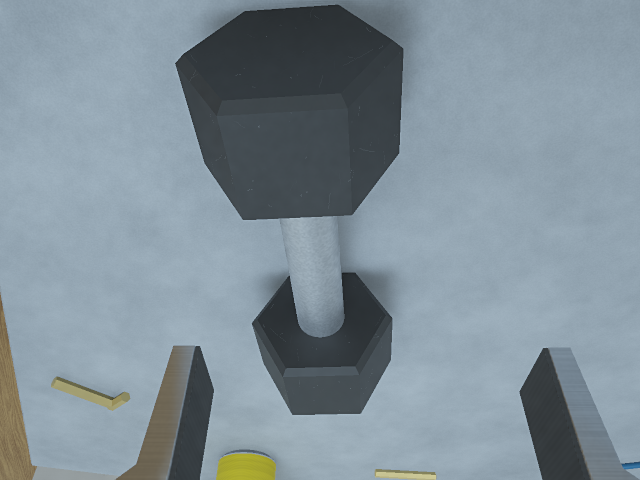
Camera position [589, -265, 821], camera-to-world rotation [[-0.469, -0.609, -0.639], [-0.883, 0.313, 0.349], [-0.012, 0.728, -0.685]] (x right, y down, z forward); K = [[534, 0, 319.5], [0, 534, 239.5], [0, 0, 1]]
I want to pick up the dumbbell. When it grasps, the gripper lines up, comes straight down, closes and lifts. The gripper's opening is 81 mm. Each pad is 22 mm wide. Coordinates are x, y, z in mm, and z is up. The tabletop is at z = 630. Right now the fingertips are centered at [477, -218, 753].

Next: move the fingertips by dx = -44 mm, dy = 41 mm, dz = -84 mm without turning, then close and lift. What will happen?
It slips out of the fingers as they lift.

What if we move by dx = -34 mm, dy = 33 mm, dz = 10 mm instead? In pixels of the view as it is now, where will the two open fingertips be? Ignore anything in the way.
[182, 473] and [451, 475]

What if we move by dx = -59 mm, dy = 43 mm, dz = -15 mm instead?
[216, 431] and [435, 432]

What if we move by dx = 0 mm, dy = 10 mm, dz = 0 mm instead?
[176, 377] and [490, 379]
